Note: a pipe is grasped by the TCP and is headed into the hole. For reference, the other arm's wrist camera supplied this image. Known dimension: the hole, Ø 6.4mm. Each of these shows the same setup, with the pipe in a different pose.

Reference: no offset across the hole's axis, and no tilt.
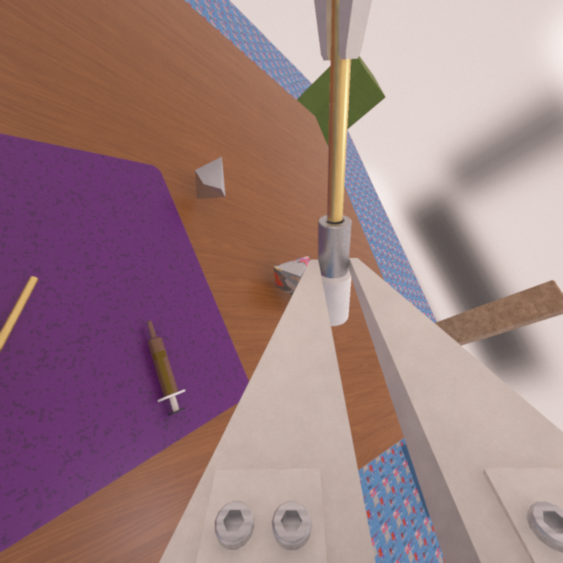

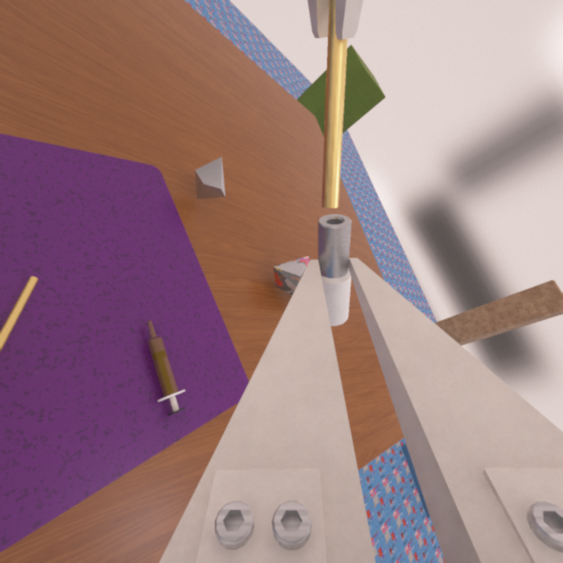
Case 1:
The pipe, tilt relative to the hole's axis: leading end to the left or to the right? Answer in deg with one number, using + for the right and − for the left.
-1
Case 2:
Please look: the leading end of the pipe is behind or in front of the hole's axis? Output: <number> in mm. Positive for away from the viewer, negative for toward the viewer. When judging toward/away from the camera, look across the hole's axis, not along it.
-6.1
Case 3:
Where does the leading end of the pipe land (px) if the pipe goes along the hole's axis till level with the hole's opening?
x=329, y=226
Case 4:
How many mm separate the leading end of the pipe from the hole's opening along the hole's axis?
8.0 mm

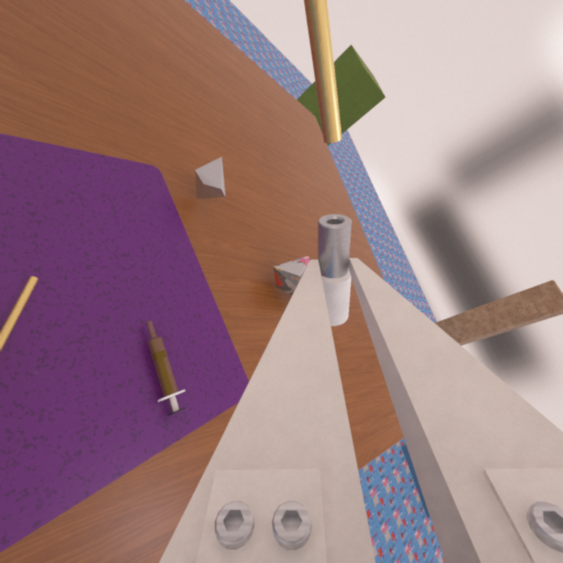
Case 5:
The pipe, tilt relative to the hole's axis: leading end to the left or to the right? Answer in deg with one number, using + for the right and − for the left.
9
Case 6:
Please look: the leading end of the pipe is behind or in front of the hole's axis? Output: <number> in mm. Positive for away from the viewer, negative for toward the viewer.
-1.2
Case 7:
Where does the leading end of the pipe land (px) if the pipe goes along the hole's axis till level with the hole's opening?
x=330, y=221
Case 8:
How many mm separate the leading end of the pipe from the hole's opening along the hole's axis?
30.1 mm

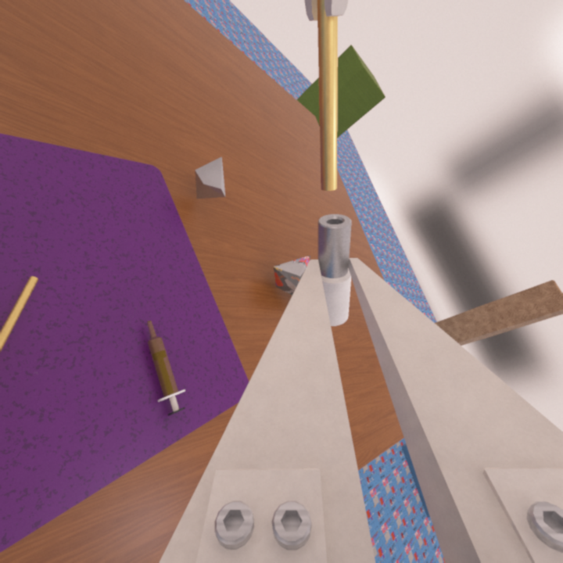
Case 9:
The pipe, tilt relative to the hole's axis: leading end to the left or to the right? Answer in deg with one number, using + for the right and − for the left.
2
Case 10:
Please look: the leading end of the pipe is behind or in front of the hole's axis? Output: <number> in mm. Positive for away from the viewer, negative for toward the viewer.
4.0
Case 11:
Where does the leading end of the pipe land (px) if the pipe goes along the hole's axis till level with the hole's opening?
x=328, y=216
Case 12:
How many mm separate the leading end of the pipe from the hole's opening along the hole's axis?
11.5 mm

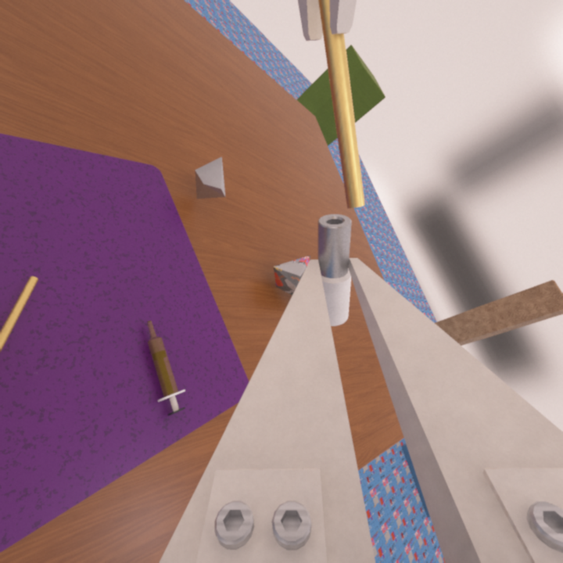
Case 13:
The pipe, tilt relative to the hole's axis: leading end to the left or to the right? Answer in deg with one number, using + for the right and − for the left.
11
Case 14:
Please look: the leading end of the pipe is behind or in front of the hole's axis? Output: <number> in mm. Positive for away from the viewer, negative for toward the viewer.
-9.4
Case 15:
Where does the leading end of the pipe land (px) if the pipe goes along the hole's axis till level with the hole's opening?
x=354, y=231
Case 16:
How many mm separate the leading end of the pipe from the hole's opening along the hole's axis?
9.6 mm

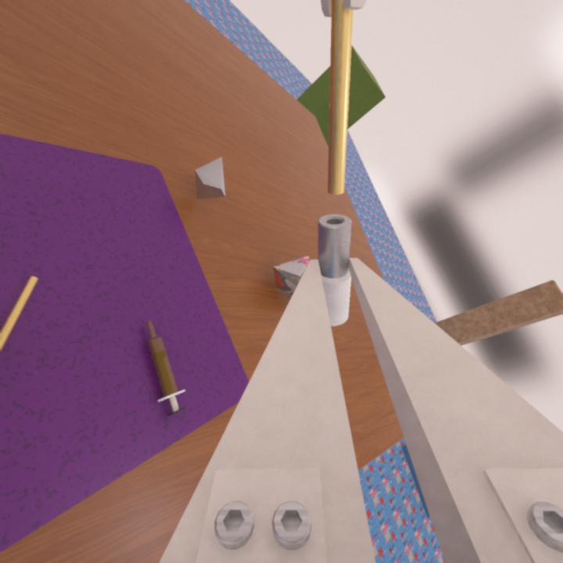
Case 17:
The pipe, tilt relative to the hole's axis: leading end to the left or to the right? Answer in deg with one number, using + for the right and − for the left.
0
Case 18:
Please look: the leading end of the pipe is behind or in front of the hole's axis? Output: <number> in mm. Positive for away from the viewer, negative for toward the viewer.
-0.1
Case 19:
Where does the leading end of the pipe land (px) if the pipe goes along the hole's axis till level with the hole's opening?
x=334, y=220
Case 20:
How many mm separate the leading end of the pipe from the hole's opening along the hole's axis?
11.6 mm

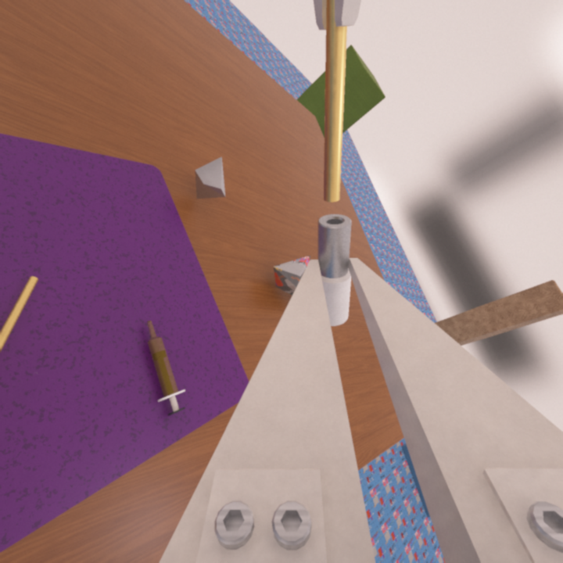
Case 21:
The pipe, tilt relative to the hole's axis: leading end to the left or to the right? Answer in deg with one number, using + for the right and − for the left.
0
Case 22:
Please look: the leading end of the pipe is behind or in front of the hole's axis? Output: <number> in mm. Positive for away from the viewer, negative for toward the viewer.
0.7
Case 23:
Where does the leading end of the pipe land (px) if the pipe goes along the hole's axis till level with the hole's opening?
x=330, y=219
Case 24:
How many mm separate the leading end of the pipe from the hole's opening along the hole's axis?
8.5 mm

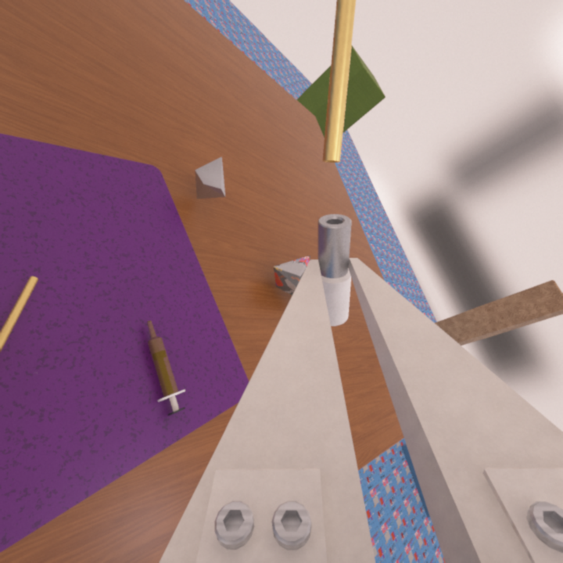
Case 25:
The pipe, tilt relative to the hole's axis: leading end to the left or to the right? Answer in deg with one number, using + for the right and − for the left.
-4
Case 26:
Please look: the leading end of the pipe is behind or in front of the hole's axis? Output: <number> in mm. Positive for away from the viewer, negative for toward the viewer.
-1.4
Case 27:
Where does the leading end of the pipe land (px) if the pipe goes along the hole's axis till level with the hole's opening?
x=329, y=221
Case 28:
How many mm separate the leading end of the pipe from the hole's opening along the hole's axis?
23.1 mm
